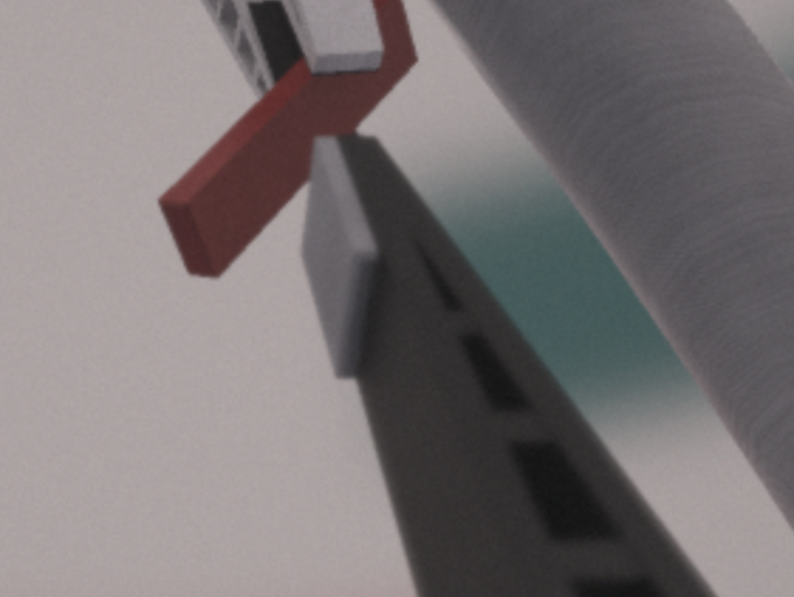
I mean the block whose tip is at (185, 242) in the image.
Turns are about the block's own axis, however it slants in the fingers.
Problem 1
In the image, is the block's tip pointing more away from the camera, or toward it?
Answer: Toward
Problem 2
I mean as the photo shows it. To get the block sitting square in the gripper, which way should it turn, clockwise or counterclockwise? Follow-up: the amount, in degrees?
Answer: Clockwise, 31°
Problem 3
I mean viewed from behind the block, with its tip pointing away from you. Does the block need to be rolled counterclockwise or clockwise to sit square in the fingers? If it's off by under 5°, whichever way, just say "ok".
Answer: Counterclockwise
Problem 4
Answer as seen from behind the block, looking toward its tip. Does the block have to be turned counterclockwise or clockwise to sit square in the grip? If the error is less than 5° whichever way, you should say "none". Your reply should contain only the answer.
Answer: Counterclockwise
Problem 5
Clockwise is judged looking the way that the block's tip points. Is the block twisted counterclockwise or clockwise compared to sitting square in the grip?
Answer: Clockwise
